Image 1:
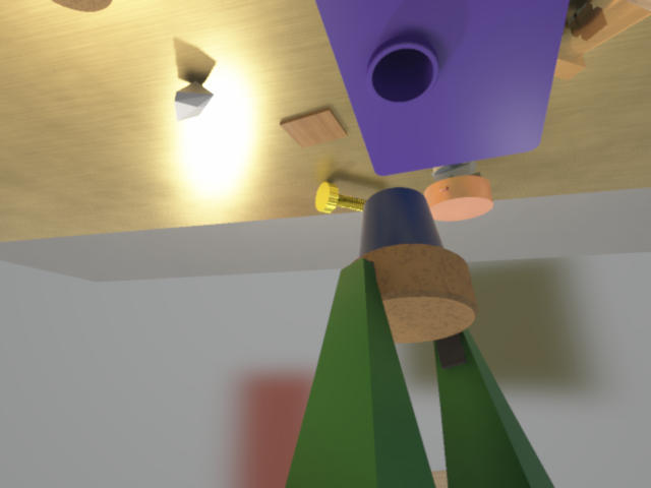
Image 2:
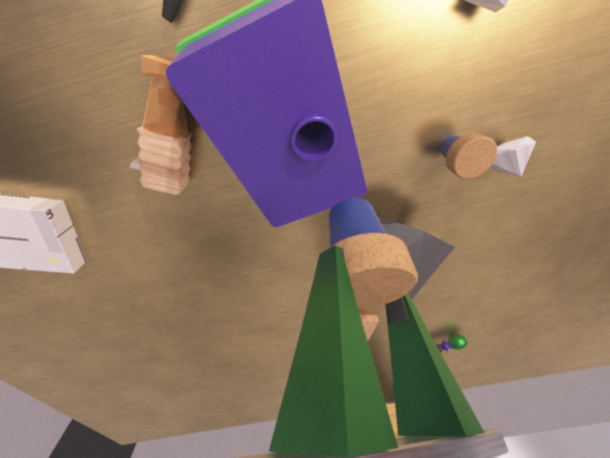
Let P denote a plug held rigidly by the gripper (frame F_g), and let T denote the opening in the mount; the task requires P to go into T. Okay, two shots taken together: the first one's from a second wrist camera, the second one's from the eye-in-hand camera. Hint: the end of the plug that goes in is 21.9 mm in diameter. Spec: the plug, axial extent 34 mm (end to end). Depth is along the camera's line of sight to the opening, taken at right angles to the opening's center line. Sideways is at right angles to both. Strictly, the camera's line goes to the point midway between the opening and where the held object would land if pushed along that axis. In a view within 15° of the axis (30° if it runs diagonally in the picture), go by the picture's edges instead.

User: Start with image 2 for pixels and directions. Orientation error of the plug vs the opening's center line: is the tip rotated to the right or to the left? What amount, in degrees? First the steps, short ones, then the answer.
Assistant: Tip at (350, 214)
30 mm back along its center line: (367, 279)
If it were straight, that would be at (373, 276)
The difference has a component of 6.9 px to the left
At about 3.07 px/mm, that's 6.9 / 3.07 = 2.2 mm
Its back end leans asin(2.2 / 30) = 4° that way, so its tip points to the right
=> 4 degrees right
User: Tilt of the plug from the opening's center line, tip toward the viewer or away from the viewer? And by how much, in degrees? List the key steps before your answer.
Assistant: If it were straight, the plug would be seen about 46° from end-on
It's seen about 49° from end-on
Its back end leans 49 - 46 = 3° away from the viewer, so its tip points toward the viewer
=> 3 degrees toward
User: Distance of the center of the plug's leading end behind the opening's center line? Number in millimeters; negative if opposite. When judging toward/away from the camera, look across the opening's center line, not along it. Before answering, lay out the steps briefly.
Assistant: Image 2: tip at (350, 214), opening at (314, 140)
Image 1: tip at (394, 208), opening at (402, 77)
Let g be the gap along the axis, d the offset away from image 2's camera, and s the offset to the right in image 2
s ≈ 4.2 mm
In image 2 it looks 31.7 mm out along the axis: 0.48 g + 0.88 d - 0.02 s = 31.7
In image 1 it looks 33.9 mm out along the axis: 0.58 g - 0.81 d + 0.08 s = 33.9
Solving: g = 61.5 mm, d = 2.6 mm
=> 2.6
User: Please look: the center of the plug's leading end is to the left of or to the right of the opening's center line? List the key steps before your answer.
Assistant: Tip at (350, 214), opening at (314, 140)
Gap along the axis ≈ 61.3 mm
Pushed straight in, it lands at (322, 142)
Its miss has a component of 7.4 px to the right
Scale that way ≈ 1.77 px/mm
Offset = 7.4 / 1.77 = 4.2 mm
=> right
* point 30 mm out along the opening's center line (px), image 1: (406, 134)
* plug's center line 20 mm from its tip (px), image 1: (402, 270)
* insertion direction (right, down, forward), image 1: [0.07, -0.86, 0.51]
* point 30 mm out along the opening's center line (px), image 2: (324, 170)
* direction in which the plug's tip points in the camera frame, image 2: [-0.09, -0.77, 0.64]
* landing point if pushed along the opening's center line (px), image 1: (389, 73)
